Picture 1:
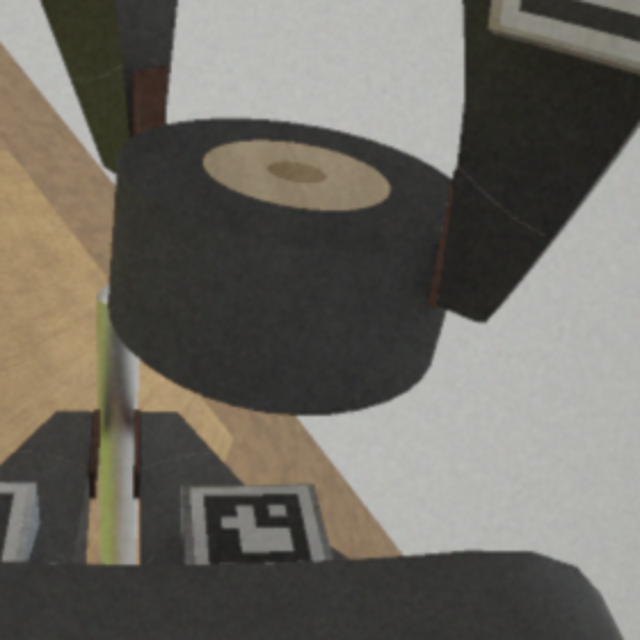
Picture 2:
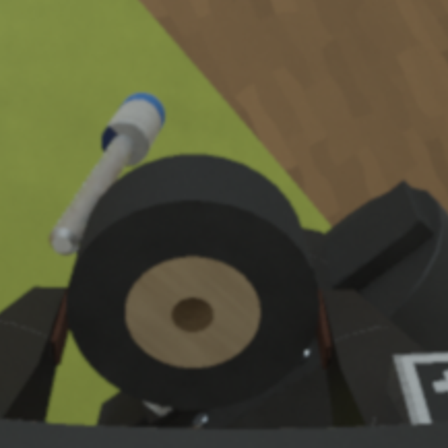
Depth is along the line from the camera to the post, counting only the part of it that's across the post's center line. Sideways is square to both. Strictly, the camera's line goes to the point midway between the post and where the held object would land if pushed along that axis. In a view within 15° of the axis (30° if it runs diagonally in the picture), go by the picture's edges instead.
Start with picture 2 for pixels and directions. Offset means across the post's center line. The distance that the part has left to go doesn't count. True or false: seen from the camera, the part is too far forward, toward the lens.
True
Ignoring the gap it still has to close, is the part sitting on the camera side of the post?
Yes
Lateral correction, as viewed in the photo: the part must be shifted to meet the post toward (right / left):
Left
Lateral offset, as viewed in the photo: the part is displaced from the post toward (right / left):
Right
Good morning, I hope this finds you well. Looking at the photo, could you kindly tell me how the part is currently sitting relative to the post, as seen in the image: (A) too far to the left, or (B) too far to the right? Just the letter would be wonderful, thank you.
B
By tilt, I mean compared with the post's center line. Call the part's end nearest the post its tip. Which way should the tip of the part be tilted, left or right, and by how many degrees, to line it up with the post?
Right, 7 degrees
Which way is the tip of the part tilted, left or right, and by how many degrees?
Left, 7 degrees
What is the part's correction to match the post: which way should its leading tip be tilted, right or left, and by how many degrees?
Right, 7 degrees
